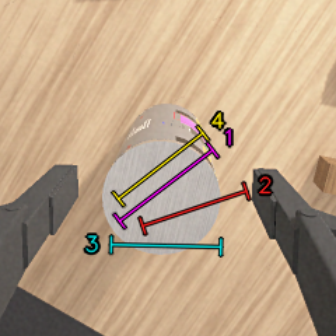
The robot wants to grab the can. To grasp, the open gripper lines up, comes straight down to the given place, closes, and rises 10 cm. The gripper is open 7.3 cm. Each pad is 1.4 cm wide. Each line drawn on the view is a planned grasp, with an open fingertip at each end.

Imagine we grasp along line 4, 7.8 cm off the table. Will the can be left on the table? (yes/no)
no
